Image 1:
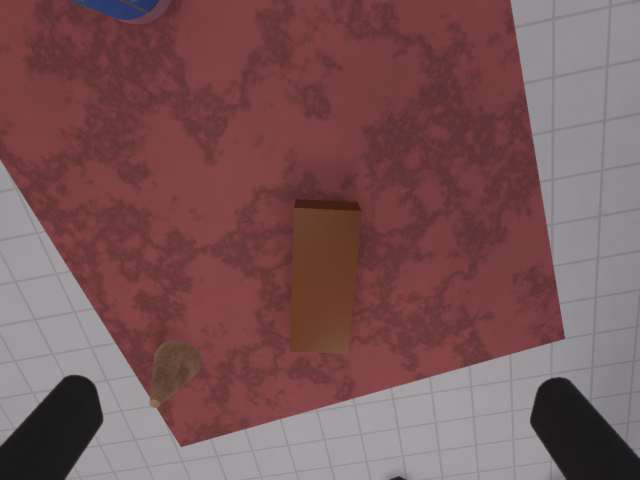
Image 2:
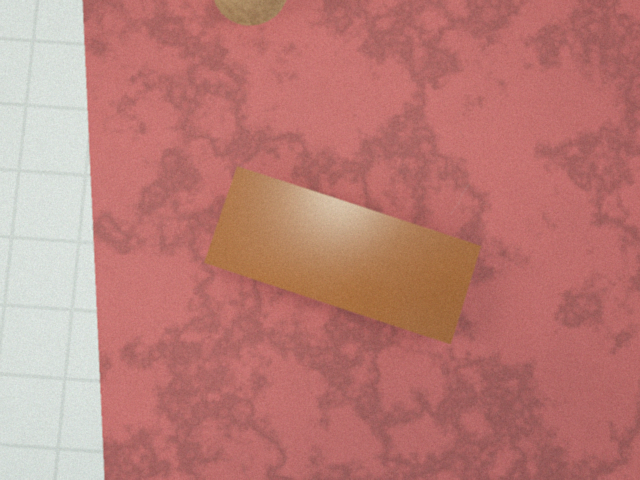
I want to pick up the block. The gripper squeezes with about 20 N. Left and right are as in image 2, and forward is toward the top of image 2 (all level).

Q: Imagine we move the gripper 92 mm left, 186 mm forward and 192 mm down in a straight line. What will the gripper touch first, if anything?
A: Nothing
